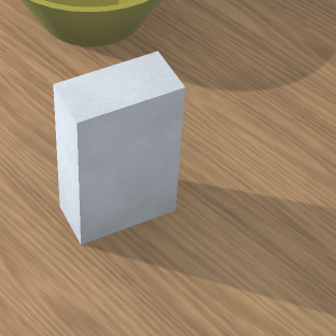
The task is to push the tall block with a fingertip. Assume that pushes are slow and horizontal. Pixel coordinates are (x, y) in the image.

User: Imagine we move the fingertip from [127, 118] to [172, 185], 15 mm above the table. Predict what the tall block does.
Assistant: It slides, and turns clockwise by about 45° (seen from above).
